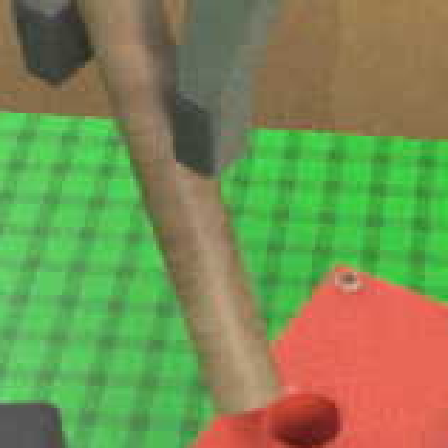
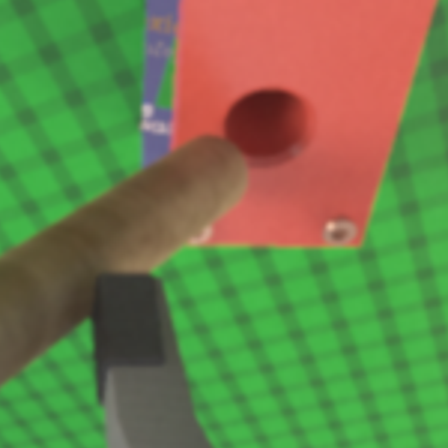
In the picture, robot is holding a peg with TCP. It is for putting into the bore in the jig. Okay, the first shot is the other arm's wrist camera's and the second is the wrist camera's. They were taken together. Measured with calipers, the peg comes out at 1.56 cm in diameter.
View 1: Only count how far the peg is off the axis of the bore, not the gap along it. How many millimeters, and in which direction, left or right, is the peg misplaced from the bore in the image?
11.8 mm, left
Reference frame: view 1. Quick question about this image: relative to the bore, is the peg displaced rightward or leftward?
It's displaced leftward.
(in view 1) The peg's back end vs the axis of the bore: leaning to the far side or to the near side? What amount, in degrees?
Far side, 32.2°
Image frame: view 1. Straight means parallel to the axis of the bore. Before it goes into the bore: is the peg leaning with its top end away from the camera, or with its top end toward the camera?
away
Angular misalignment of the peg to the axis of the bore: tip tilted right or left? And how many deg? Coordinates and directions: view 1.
Right, 14.0°
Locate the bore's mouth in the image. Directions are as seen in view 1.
(305, 415)
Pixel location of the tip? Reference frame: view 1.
(249, 401)
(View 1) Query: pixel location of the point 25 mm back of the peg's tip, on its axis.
(212, 287)
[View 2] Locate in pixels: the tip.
(210, 174)
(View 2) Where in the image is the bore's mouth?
(265, 129)
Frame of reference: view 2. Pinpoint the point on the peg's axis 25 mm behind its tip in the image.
(146, 218)
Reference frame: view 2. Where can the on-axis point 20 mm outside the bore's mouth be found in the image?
(271, 201)
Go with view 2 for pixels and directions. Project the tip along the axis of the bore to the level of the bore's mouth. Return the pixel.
(209, 155)
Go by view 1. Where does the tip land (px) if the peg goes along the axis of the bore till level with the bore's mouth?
(250, 418)
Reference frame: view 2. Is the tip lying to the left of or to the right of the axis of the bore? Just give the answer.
Left
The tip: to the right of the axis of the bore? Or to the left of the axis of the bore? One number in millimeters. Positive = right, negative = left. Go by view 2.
-10.8
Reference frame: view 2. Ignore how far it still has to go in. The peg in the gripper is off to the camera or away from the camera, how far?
Away from the camera, 4.7 mm.
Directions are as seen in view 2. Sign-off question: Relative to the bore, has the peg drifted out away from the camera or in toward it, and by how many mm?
Out away from the camera, 4.7 mm
